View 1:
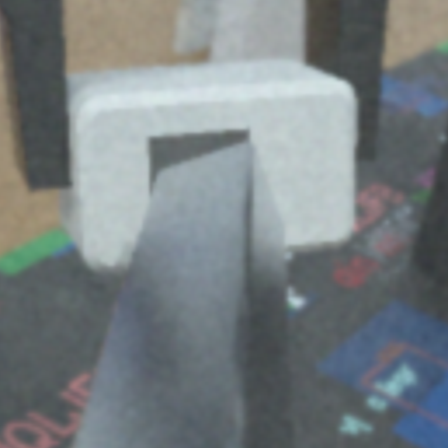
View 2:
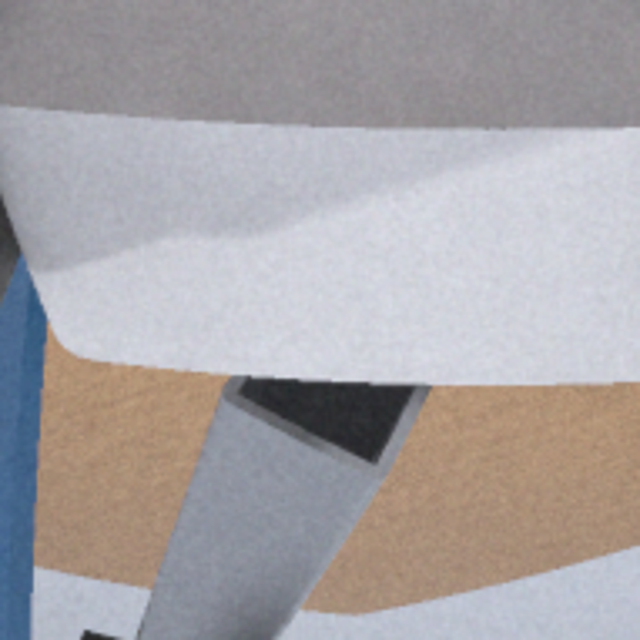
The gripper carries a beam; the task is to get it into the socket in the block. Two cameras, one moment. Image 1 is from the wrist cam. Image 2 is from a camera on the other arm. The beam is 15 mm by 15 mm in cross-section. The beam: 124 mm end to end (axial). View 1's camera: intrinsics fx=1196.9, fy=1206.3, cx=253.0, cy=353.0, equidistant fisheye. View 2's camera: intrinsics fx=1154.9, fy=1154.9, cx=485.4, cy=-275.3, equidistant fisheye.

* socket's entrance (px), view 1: [200, 183]
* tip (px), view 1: [221, 203]
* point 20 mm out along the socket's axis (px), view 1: [238, 216]
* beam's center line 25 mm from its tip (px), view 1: [214, 260]
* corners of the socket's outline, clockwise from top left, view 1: [147, 136], [249, 128], [250, 228], [151, 239]
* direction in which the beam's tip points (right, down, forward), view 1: [0.01, -0.40, 0.92]
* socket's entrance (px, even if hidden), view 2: [342, 232]
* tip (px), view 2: [336, 377]
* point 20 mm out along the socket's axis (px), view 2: [361, 380]
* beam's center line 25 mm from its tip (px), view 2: [278, 496]
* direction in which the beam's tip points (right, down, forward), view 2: [0.32, -0.86, -0.39]
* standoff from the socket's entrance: 18 mm
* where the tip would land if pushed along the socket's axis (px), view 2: [316, 246]
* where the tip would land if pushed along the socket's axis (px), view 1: [189, 175]
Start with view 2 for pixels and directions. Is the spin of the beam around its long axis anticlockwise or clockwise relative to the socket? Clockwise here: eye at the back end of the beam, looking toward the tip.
anticlockwise
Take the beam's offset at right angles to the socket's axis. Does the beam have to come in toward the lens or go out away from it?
out
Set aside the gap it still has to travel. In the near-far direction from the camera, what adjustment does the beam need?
Move it farther from the camera.
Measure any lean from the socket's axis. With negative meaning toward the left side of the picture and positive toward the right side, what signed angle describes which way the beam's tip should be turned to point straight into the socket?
-18°
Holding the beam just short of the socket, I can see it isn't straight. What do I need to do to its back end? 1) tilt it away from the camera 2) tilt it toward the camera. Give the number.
2
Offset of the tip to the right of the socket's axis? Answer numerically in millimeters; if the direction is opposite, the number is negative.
-2
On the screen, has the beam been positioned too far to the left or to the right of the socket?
It has been positioned too far to the left.
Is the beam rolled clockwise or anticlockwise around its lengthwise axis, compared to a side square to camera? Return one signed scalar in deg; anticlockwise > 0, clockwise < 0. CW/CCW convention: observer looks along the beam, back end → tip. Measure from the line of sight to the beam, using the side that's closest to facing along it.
+4
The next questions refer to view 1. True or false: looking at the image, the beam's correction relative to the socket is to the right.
True
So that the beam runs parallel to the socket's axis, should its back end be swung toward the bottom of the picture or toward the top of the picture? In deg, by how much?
up, 1 degree
